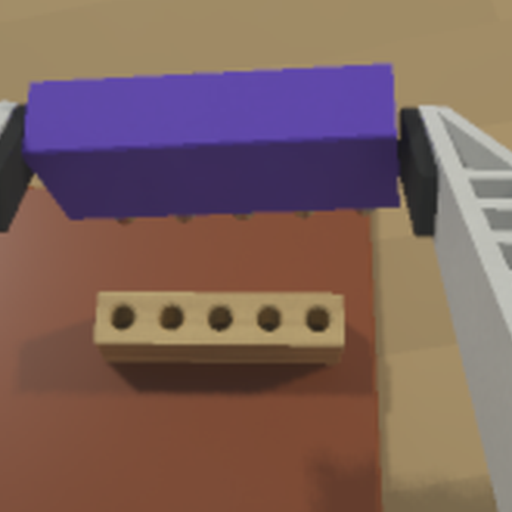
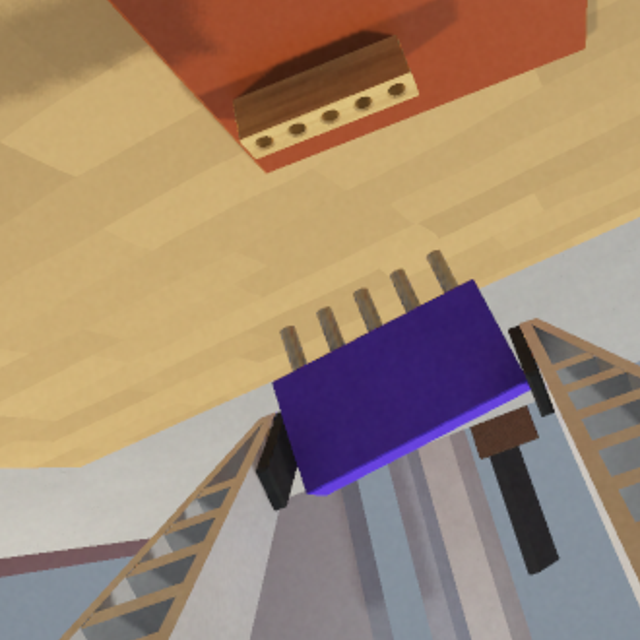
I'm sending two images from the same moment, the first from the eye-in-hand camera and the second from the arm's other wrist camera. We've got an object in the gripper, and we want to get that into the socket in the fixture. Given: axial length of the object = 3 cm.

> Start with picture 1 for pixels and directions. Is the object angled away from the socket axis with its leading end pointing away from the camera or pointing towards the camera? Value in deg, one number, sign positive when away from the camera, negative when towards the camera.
-1

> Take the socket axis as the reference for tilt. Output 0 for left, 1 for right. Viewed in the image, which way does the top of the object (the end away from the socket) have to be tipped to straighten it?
1

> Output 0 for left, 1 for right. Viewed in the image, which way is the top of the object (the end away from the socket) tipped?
0

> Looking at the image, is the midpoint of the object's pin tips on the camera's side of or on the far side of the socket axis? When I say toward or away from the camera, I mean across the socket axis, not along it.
Far side

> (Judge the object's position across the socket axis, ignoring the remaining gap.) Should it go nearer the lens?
Yes

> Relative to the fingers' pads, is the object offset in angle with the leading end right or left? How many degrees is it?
Right, 7°
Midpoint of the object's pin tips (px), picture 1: (244, 209)
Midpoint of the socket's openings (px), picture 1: (219, 318)
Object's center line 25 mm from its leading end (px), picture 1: (213, 126)
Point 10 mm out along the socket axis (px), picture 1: (217, 299)
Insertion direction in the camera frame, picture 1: [0.00, 0.50, 0.86]
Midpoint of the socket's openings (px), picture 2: (330, 117)
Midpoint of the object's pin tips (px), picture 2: (360, 292)
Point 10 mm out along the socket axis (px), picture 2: (340, 152)
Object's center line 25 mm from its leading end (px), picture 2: (411, 414)
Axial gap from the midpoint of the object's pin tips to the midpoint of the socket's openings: 40.5 mm
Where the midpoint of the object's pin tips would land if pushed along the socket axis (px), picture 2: (316, 131)
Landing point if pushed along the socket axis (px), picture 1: (247, 301)
